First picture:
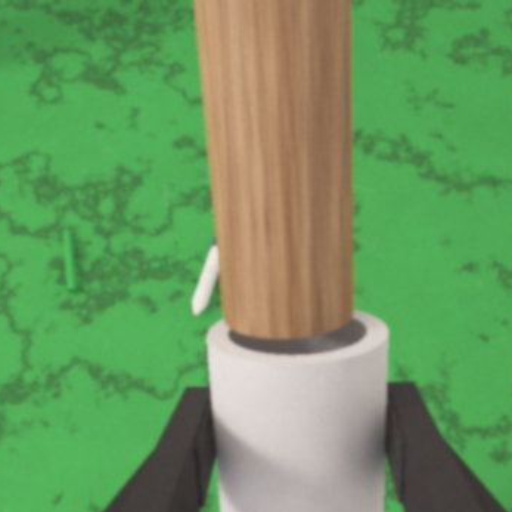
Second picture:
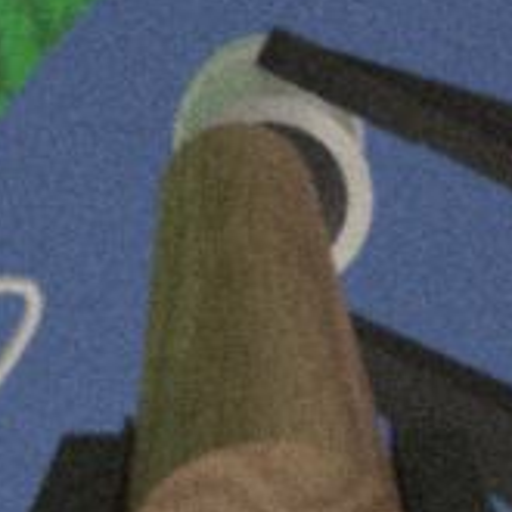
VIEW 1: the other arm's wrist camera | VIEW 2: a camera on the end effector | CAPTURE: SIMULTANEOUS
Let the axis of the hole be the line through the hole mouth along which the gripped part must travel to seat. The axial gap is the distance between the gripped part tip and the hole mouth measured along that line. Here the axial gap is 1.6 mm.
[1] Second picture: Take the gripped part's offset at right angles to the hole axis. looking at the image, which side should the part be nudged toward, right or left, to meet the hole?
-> right
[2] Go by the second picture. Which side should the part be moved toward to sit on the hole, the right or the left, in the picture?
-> right
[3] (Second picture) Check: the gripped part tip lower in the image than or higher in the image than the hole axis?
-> Higher
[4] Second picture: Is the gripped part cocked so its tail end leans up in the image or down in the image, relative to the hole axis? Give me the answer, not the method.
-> Down
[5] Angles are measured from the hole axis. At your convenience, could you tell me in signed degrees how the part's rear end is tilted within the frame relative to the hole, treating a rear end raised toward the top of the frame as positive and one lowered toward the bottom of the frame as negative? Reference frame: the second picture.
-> -2°
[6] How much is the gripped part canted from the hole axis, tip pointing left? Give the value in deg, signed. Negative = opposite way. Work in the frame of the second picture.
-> 2
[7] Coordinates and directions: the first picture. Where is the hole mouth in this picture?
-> [297, 330]
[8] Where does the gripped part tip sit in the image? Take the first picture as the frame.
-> [288, 313]
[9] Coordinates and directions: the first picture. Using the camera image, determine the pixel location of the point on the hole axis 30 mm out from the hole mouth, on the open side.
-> [292, 143]
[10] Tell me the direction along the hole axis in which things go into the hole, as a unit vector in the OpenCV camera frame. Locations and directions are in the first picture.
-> [0.03, 0.93, 0.36]
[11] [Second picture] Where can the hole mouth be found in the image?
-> [268, 202]
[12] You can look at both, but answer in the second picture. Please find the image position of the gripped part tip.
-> [236, 200]
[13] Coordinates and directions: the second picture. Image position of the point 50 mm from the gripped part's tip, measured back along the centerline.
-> [246, 321]
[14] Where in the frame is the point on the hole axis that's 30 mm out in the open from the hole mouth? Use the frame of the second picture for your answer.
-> [269, 258]
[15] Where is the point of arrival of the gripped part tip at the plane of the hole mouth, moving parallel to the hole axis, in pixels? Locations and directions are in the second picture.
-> [236, 197]
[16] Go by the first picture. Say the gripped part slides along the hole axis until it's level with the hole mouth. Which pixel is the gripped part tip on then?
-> [288, 322]
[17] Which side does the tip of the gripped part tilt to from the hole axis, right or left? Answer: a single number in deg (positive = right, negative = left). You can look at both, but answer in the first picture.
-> 1
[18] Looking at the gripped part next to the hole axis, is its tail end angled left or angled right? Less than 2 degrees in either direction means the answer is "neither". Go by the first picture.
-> neither
